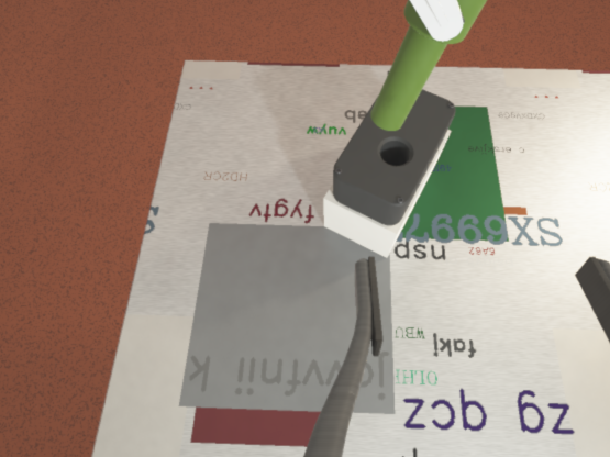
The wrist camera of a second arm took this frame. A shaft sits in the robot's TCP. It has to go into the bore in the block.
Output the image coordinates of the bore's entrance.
[395, 151]
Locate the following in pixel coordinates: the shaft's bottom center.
[386, 118]
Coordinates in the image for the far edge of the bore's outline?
[398, 139]
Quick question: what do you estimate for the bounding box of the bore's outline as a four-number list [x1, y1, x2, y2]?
[380, 138, 410, 164]
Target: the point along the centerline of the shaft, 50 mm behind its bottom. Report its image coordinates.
[423, 44]
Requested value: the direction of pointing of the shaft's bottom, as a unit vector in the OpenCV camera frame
[-0.24, 0.49, 0.84]
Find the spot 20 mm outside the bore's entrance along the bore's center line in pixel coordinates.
[400, 133]
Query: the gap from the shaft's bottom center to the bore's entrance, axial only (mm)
38.7 mm
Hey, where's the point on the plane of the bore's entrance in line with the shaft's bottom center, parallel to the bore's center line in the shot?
[378, 154]
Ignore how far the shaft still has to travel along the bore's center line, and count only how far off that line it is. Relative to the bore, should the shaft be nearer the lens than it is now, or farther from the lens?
Farther
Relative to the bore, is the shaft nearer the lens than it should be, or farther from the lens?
Nearer
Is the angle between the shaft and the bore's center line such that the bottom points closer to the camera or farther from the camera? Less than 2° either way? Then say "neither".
closer
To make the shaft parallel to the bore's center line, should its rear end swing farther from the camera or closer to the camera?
closer
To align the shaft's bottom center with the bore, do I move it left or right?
right
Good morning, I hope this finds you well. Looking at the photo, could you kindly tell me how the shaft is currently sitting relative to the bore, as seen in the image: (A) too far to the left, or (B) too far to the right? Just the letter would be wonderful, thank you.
A
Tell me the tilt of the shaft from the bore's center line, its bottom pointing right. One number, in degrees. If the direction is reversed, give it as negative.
-11
